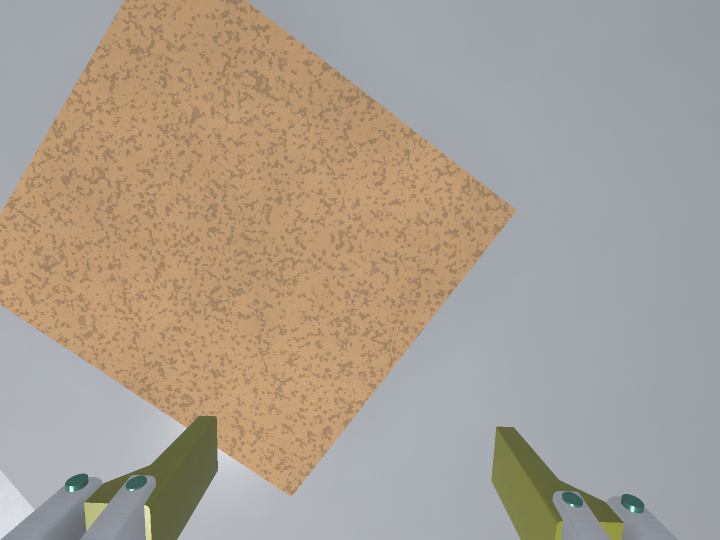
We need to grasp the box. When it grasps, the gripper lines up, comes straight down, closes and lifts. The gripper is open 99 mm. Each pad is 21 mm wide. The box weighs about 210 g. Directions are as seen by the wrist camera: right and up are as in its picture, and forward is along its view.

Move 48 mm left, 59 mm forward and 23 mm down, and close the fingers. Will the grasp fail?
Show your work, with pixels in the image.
Open fingertips: [170, 431] and [358, 438]
Their height above the table: 8 mm
Way in: clear.
The fingers overlap it by 21 mm from their tips.
They meet a corner or a slope.
That's too steep for friction to hold.
Answer: Yes.

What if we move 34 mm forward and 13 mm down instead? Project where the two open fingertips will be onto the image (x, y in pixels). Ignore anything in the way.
[247, 434] and [464, 442]

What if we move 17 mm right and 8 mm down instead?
[264, 467] and [540, 477]

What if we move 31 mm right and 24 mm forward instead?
[313, 416] and [546, 425]
